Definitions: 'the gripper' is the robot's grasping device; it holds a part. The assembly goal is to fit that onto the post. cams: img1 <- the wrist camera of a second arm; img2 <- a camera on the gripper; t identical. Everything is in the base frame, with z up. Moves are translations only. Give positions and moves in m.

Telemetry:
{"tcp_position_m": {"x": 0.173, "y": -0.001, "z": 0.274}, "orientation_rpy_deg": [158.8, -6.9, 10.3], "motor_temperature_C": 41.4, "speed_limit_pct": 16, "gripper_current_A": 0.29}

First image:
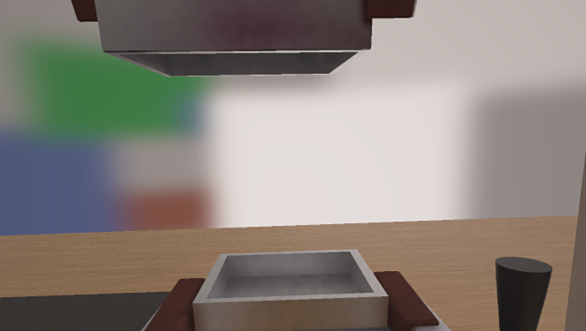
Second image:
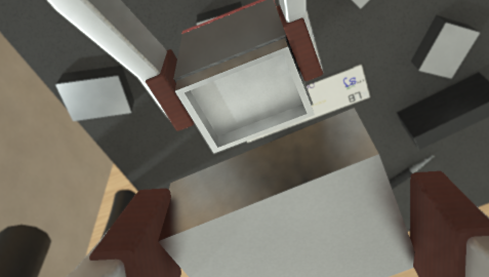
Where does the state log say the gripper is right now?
{"x": 0.173, "y": -0.001, "z": 0.274}

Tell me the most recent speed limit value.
16%
